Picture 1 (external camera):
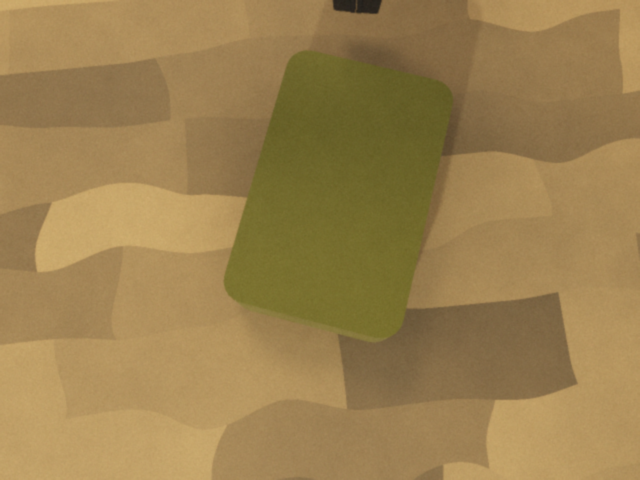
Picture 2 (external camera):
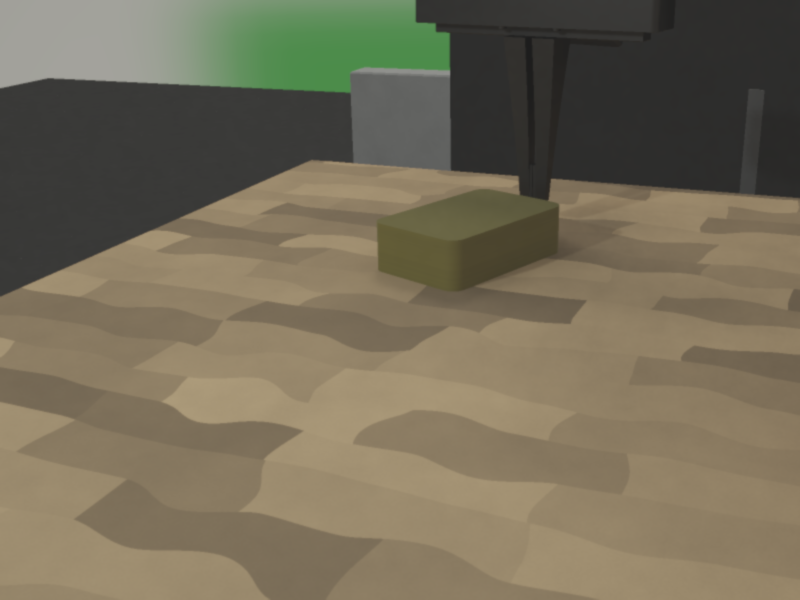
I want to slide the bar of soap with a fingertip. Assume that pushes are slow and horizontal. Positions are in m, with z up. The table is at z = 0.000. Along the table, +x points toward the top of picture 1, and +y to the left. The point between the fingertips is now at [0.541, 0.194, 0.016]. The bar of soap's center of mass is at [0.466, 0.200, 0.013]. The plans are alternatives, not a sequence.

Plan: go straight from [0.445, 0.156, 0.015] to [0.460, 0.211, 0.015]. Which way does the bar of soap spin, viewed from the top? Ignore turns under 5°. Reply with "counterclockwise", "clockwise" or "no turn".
clockwise

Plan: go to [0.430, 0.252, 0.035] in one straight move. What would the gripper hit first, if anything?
The bar of soap

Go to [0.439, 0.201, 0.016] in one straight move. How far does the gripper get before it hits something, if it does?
About 0.024 m
